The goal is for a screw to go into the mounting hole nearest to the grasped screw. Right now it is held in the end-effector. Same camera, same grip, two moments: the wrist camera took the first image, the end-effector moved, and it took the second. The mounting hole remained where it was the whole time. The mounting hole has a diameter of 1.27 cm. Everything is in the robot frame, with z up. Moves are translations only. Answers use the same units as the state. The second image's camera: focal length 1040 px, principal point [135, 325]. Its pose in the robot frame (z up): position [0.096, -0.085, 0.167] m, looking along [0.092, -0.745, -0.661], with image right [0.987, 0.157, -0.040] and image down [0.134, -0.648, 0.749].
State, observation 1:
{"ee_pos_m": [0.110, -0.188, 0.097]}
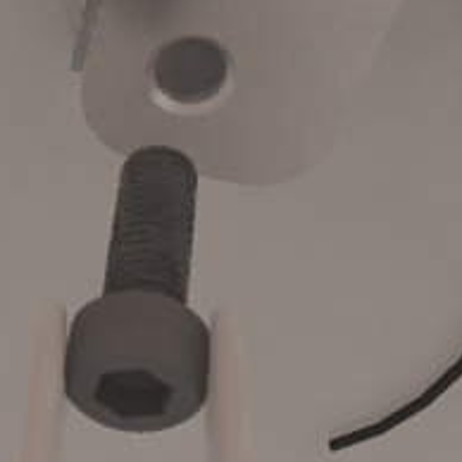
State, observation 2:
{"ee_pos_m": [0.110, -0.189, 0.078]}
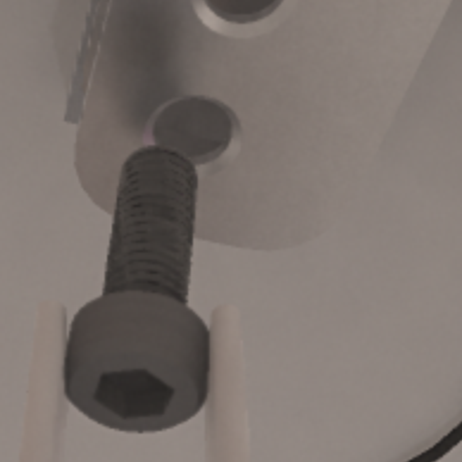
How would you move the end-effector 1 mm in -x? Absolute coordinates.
[0.109, -0.189, 0.078]
